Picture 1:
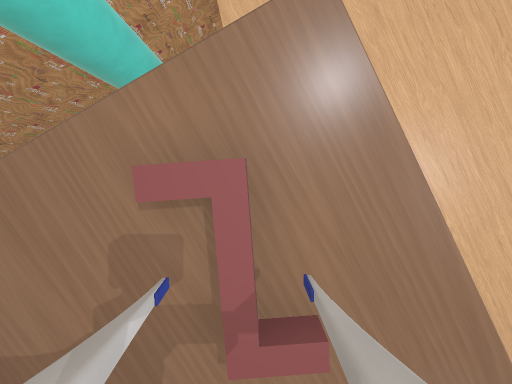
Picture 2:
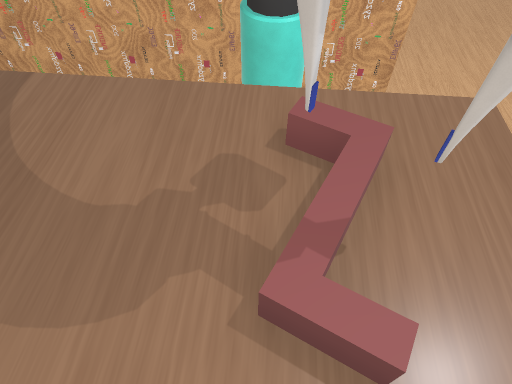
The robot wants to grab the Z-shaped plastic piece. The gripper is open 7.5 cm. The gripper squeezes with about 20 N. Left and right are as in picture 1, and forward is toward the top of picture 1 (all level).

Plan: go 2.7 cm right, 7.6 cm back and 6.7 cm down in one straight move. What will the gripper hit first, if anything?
The Z-shaped plastic piece
